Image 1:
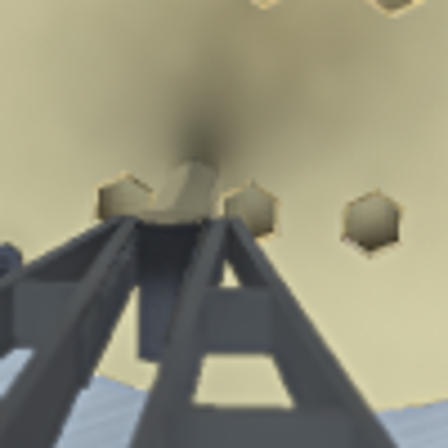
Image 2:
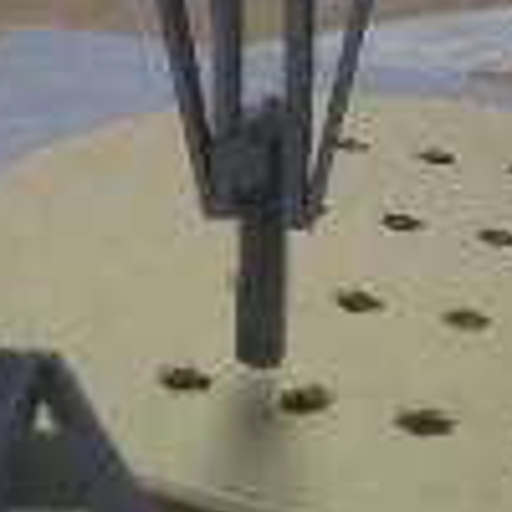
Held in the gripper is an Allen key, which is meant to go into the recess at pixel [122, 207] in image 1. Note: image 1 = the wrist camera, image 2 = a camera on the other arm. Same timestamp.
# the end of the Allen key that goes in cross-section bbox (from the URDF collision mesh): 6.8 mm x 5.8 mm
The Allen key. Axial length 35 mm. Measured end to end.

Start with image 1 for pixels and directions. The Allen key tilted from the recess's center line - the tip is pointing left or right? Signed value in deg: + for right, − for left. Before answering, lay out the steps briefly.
Tip at (195, 185)
30 mm back along its center line: (169, 245)
If it were straight, that would be at (174, 235)
The difference has a component of 5.2 px left
At about 9.91 px/mm, that's 5.2 / 9.91 = 0.5 mm
Its rear end leans asin(0.5 / 30) = 1° that way, so its tip points right
Answer: +1
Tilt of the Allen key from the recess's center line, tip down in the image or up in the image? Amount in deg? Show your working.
Tip at (195, 185)
30 mm back along its center line: (169, 245)
If it were straight, that would be at (174, 235)
The difference has a component of 9.2 px down in the image
At about 9.69 px/mm, that's 9.2 / 9.69 = 0.9 mm
Its rear end leans asin(0.9 / 30) = 2° that way, so its tip points up in the image
Answer: Up, 2°
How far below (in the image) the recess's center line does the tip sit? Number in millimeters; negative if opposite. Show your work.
Tip at (195, 185), recess at (122, 207)
Gap along the axis ≈ 2.3 mm
Pushed straight in, it lands at (196, 182)
Its miss has a component of 25.1 px up in the image
Scale that way ≈ 7.98 px/mm
Offset = 25.1 / 7.98 = 3.1 mm
Answer: -3.1
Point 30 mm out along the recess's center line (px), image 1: (87, 261)
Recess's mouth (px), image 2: (185, 376)
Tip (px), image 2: (261, 358)
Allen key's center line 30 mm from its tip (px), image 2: (264, 141)
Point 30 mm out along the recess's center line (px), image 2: (190, 157)
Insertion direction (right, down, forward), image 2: [-0.01, 0.88, 0.48]
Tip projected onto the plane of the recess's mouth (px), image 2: (260, 374)
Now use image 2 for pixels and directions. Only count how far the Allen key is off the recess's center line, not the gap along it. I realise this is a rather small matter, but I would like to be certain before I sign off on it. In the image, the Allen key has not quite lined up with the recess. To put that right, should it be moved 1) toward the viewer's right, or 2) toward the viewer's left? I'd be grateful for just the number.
2
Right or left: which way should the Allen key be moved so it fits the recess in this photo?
left
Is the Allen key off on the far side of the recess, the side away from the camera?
Yes
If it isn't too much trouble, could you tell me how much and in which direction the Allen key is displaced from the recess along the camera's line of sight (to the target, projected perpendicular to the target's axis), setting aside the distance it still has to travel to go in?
1.1 mm away from the camera
